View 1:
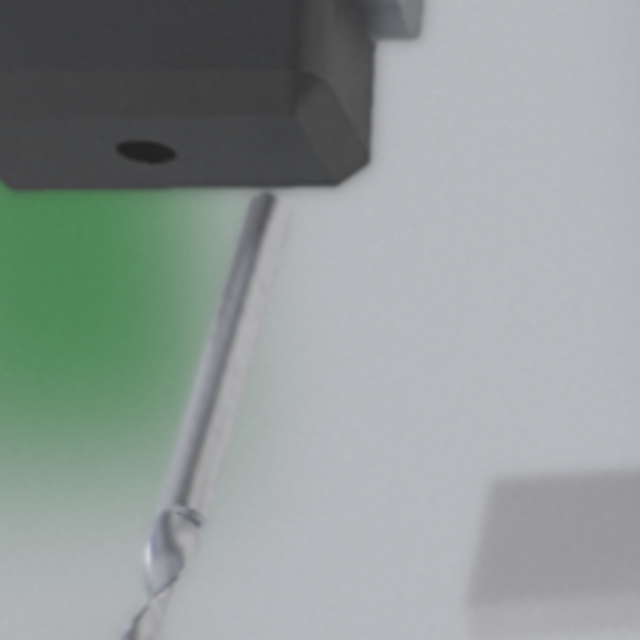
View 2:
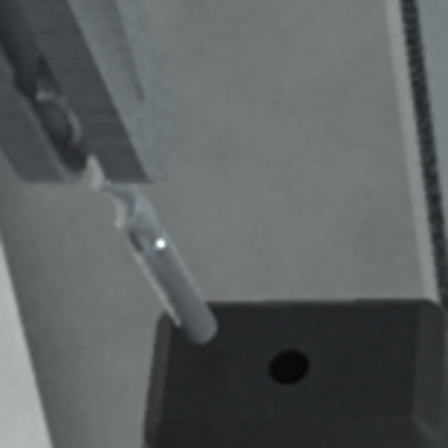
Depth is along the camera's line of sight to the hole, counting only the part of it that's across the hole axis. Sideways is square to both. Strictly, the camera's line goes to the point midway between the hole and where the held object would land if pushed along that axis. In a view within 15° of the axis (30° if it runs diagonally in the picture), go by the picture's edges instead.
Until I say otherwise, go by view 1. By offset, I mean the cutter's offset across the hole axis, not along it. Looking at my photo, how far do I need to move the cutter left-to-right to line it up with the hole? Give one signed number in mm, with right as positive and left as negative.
-8.8 mm
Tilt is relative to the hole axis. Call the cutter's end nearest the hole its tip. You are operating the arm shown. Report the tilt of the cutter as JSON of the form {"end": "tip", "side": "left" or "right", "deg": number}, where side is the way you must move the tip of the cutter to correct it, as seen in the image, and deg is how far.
{"end": "tip", "side": "left", "deg": 10}
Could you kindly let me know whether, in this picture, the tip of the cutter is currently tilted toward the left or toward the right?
The tip is tilted toward the right.
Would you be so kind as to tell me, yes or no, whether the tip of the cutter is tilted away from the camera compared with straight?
Yes
